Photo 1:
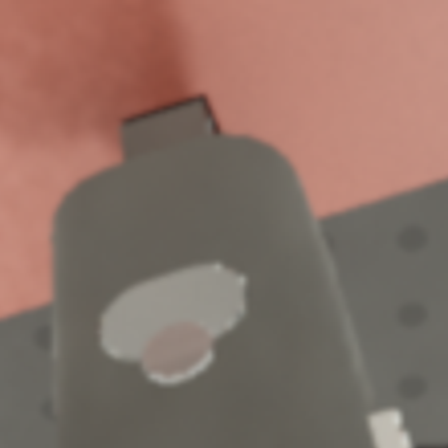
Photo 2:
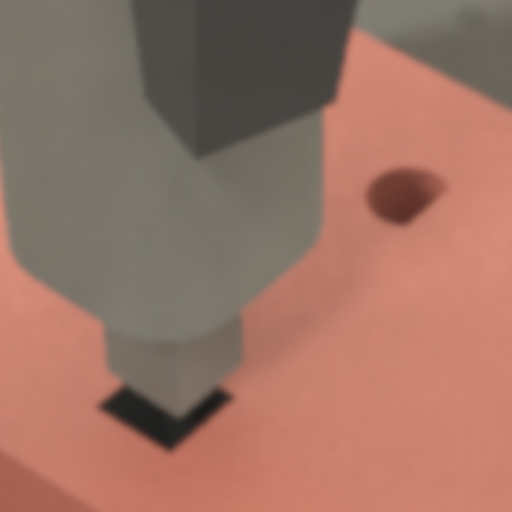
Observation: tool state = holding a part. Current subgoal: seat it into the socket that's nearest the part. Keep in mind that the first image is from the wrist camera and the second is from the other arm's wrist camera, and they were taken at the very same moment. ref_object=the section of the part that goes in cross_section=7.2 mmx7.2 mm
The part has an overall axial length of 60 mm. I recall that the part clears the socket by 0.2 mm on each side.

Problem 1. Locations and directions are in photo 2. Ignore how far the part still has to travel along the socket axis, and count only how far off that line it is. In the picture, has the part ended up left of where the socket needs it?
No
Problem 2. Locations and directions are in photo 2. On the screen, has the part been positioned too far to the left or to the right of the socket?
It has been positioned too far to the right.
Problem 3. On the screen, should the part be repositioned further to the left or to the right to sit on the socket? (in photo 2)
It should be repositioned further to the left.
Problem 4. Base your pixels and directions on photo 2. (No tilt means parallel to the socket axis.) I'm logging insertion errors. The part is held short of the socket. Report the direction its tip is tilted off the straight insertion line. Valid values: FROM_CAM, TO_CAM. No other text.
FROM_CAM
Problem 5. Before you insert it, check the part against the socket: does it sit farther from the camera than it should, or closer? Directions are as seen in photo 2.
Farther
